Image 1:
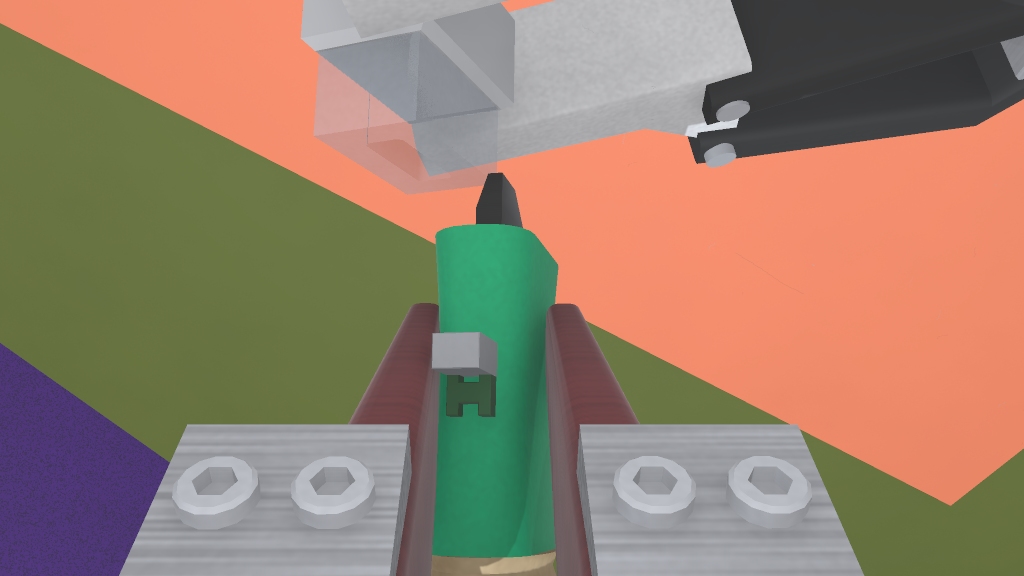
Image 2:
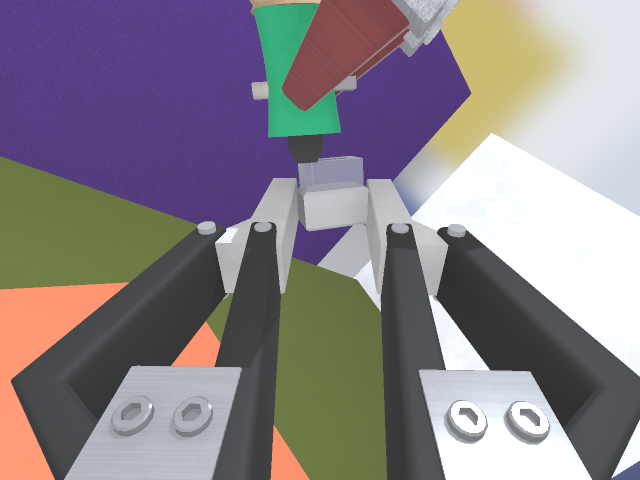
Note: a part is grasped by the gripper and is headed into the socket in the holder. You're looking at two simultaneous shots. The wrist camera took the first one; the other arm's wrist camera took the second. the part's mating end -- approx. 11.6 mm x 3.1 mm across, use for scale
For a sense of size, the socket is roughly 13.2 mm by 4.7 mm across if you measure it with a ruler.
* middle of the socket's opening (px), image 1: [411, 161]
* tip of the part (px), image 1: [502, 182]
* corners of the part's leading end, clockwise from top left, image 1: [488, 173], [502, 172], [515, 190], [501, 191]
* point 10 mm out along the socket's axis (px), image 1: [407, 244]
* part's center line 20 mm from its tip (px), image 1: [498, 342]
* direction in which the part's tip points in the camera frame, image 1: [0.02, -0.98, 0.22]
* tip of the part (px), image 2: [307, 162]
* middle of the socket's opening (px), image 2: [329, 159]
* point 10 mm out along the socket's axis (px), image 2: [327, 130]
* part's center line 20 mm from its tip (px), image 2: [302, 98]
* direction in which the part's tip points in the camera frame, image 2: [0.06, 0.95, 0.32]
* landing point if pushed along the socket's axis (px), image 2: [307, 163]
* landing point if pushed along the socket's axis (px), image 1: [502, 180]
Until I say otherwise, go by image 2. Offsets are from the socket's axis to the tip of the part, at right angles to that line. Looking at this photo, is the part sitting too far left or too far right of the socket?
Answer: It's sitting too far left.
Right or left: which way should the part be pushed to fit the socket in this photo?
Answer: It should be pushed to the right.
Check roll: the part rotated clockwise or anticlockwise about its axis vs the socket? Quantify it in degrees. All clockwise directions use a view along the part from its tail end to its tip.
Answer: 9° clockwise
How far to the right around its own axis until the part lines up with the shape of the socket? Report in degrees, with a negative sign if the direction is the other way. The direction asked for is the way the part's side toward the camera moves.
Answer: 9
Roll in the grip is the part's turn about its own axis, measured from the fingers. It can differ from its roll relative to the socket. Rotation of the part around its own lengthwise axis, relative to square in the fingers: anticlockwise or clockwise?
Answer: anticlockwise
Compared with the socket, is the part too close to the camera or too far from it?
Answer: Too close
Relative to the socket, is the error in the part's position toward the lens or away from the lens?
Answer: Toward the lens
